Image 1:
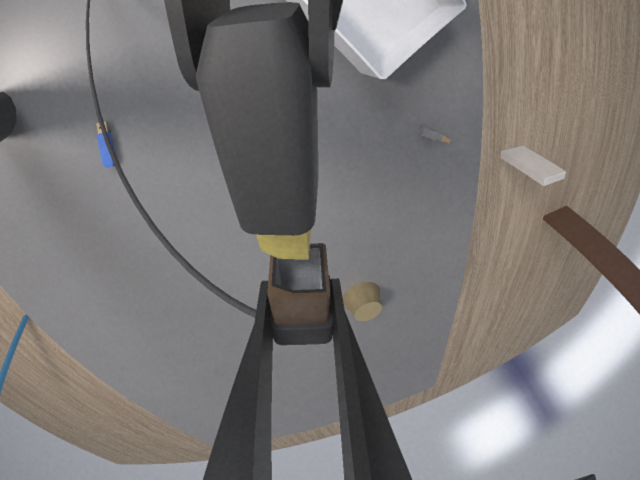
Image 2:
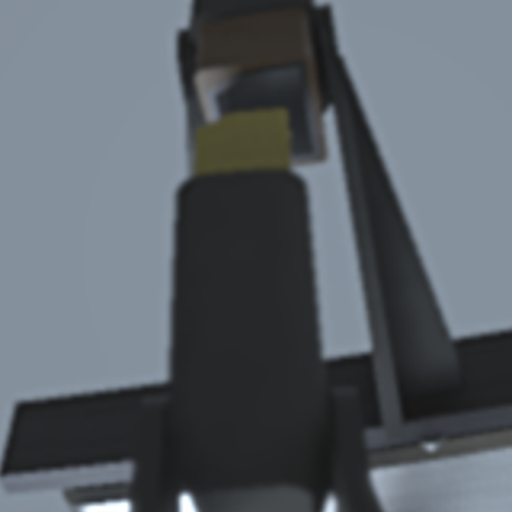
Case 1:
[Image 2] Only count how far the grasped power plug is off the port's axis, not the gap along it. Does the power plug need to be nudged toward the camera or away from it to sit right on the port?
Away from it
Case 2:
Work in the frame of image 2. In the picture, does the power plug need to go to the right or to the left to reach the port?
It needs to go to the right.
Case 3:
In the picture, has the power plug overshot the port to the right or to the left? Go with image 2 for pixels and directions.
It has overshot to the left.
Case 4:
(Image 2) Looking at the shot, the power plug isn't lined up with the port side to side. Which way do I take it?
Right
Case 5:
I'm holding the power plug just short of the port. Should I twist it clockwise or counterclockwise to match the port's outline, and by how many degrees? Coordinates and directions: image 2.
Counterclockwise, 6 degrees.
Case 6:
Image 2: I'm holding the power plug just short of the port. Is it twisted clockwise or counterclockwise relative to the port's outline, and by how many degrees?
Clockwise, 6 degrees.
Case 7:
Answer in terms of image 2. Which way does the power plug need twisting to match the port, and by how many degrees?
Counterclockwise, 6°
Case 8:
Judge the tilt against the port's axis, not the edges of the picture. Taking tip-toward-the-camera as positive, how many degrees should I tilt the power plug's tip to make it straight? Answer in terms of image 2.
-9 degrees
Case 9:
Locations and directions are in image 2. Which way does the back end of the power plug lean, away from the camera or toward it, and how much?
Away from the camera, 9 degrees.
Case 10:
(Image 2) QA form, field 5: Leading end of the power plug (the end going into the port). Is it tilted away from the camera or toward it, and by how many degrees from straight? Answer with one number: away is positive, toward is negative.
-9°
